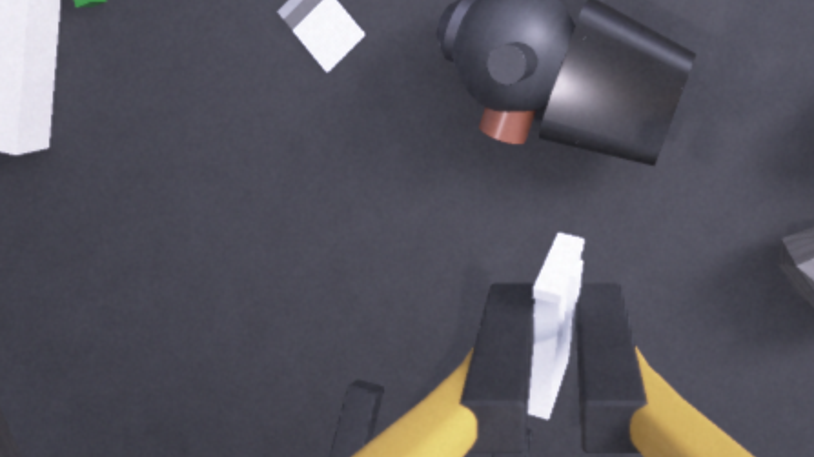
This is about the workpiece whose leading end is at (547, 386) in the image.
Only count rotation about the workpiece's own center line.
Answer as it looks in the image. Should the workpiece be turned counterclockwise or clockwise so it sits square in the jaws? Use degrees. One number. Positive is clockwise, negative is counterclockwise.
-15
